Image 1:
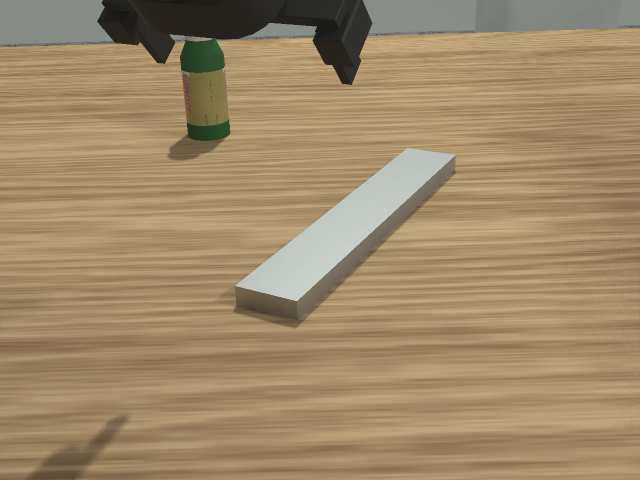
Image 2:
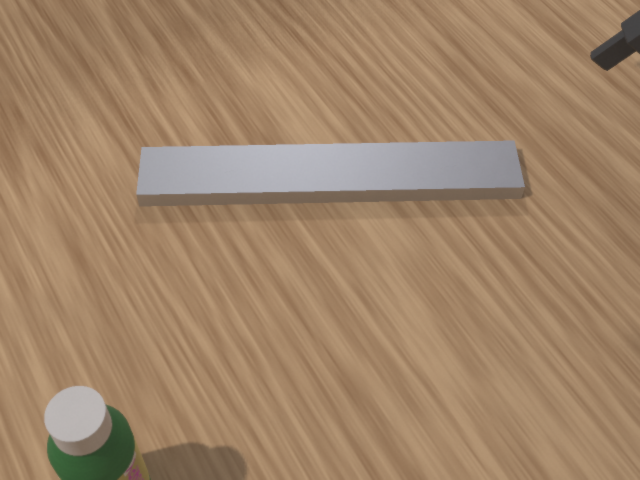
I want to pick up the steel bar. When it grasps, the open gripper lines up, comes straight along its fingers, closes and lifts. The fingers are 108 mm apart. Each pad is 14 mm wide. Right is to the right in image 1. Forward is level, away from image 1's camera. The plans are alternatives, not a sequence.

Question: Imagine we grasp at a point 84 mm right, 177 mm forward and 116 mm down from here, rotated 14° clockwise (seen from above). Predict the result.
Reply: The fingers miss it, and close on air.

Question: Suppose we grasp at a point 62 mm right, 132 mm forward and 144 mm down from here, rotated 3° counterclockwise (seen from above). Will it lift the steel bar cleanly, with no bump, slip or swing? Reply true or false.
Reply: true
